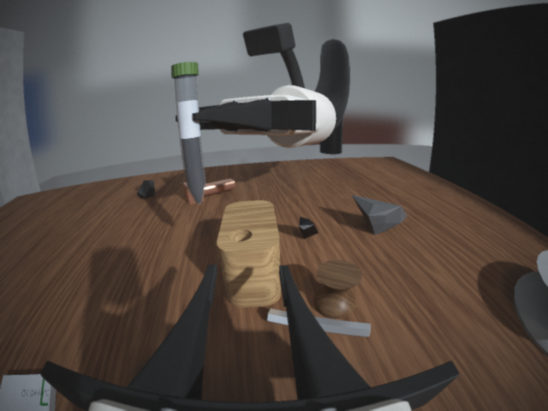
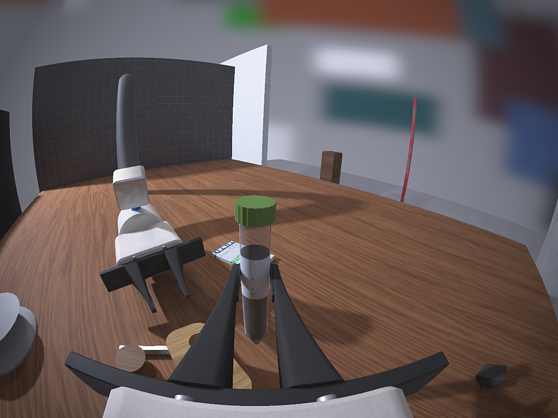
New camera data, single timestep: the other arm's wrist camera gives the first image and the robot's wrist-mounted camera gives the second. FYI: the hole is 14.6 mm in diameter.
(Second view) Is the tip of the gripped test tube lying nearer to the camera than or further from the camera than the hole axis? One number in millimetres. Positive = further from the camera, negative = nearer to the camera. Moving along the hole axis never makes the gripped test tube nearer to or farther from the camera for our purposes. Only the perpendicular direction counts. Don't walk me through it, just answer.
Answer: -15.5
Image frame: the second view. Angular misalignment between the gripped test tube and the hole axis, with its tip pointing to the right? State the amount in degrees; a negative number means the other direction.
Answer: 0
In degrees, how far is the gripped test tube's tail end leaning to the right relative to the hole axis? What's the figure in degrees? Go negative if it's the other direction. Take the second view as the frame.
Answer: 0
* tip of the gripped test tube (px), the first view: (199, 203)
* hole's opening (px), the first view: (240, 235)
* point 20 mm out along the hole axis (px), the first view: (236, 204)
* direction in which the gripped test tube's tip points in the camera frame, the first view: [0.04, 0.92, 0.40]
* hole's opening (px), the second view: (198, 340)
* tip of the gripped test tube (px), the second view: (256, 342)
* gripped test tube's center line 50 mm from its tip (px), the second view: (255, 284)
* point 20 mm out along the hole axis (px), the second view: (193, 323)
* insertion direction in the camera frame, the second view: [-0.05, 0.94, 0.35]
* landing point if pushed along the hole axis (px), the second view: (256, 351)
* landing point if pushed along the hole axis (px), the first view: (201, 217)
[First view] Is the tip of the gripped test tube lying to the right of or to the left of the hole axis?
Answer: left
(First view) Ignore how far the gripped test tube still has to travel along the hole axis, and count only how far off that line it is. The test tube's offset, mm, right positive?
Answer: -23.2 mm
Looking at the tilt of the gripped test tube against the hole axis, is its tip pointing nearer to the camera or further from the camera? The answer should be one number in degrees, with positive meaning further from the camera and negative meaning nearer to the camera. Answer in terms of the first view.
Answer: 0
